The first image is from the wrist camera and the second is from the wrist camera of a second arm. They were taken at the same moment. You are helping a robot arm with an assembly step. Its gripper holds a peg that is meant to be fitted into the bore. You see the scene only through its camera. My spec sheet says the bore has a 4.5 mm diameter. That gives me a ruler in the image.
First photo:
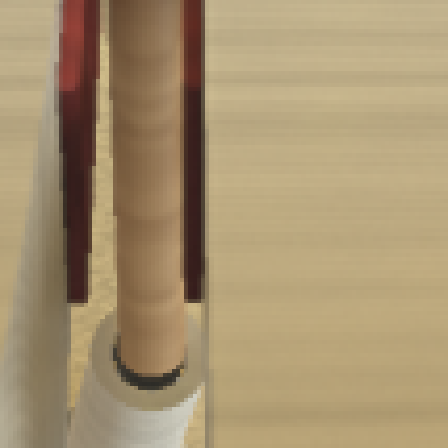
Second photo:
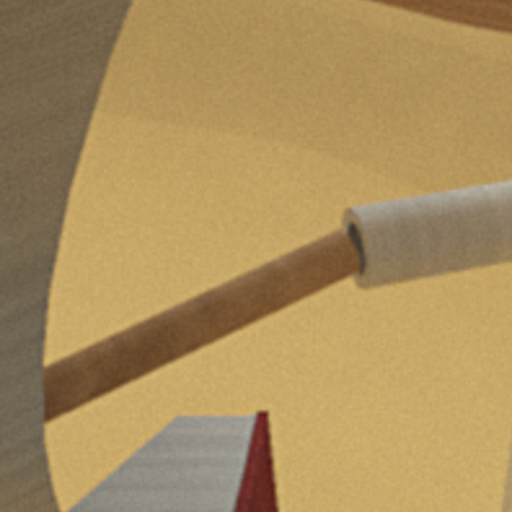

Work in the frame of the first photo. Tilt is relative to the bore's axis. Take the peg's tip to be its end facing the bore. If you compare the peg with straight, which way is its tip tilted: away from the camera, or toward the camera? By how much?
Toward the camera, 9 degrees
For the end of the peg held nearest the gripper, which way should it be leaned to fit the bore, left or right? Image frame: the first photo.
right
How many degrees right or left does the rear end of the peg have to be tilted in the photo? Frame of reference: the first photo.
11° right.
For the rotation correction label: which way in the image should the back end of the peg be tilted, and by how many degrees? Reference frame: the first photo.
Right, 11°
